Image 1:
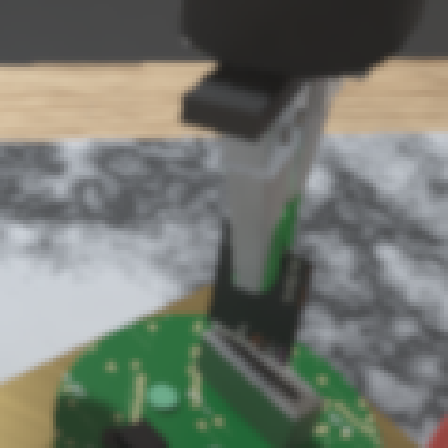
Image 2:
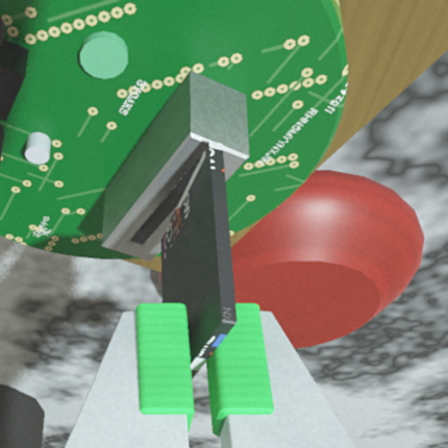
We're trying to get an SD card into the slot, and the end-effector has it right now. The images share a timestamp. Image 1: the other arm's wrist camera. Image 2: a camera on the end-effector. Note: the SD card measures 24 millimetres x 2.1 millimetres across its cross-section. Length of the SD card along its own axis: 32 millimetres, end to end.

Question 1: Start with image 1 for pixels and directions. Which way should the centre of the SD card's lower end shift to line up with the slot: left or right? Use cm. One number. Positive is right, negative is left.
0.51

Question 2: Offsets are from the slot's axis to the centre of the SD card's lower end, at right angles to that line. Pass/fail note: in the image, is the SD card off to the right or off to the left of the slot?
Off to the left

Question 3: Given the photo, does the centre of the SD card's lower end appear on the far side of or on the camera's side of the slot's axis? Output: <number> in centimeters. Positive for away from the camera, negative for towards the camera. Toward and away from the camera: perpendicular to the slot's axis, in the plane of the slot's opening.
0.39

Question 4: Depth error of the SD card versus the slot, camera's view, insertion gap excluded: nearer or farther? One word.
farther

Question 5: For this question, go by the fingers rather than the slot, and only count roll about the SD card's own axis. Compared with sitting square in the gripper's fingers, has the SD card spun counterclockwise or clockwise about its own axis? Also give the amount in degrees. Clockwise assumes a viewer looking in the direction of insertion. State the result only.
Clockwise, 13°

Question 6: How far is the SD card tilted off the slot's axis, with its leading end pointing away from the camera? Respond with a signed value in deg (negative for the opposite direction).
-2

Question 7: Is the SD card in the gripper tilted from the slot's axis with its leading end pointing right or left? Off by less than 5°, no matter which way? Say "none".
none

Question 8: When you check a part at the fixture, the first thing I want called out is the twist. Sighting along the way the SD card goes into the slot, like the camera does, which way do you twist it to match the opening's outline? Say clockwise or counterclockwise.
clockwise

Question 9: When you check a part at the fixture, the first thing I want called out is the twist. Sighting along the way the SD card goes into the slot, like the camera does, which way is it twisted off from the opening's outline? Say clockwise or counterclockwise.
counterclockwise
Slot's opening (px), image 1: [262, 365]
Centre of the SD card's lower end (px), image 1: [246, 343]
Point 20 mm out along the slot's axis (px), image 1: [279, 307]
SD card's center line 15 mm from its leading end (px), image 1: [256, 297]
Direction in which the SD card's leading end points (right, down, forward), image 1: [-0.05, 0.80, 0.59]
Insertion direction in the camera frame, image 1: [-0.08, 0.78, 0.63]
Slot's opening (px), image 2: [168, 207]
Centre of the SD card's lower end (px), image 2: [188, 195]
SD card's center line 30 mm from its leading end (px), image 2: [196, 353]
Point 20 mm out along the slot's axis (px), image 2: [166, 305]
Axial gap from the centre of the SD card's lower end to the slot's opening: 0.21 cm
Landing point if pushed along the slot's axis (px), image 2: [188, 185]
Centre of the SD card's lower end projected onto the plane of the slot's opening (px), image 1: [245, 349]

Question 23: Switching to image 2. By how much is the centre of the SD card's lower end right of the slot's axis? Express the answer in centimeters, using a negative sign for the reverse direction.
0.35

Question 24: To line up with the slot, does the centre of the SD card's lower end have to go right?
No
